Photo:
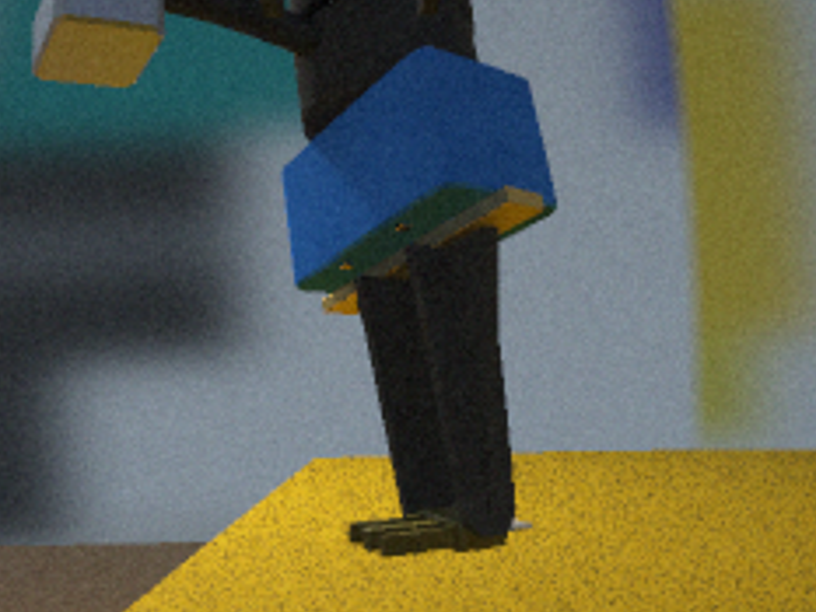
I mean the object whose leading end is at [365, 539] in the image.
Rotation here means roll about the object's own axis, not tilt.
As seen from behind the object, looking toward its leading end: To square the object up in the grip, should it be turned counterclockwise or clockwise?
clockwise

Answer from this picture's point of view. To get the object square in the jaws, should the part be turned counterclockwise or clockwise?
counterclockwise

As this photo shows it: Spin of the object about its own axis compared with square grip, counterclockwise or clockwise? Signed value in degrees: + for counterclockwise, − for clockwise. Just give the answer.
-19
